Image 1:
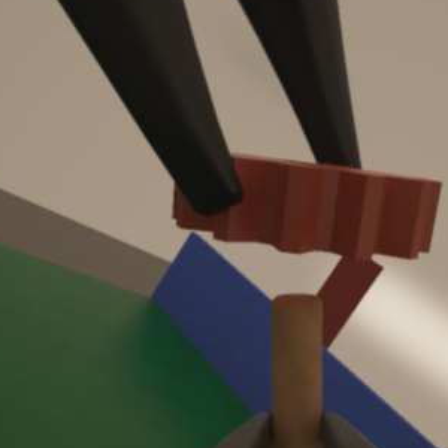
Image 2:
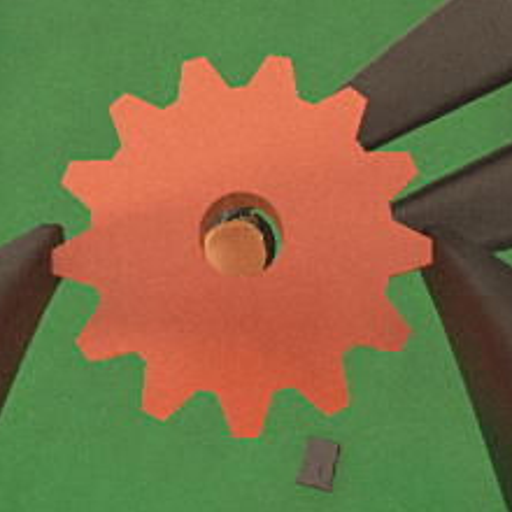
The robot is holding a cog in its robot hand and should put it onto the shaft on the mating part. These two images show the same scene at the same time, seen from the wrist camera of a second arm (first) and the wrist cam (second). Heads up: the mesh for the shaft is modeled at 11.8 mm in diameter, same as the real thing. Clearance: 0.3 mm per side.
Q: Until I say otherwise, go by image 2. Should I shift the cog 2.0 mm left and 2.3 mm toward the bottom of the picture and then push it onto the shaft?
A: Not yet. Tilt the cog's tail end 8° toward the bottom of the picture, pivoting on its leading end. Then make that move, and push it straight on.
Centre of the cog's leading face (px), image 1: [301, 233]
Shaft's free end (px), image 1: [296, 297]
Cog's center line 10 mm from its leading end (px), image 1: [307, 186]
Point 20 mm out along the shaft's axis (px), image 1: [296, 208]
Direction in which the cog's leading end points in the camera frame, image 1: [-0.12, 0.95, 0.28]
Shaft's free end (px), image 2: [233, 254]
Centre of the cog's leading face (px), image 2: [242, 244]
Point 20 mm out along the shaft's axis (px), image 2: [229, 260]
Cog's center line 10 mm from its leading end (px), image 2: [241, 237]
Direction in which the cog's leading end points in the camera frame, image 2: [0.01, 0.28, 0.96]
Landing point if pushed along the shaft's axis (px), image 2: [244, 241]
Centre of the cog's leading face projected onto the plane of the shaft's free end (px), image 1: [301, 299]
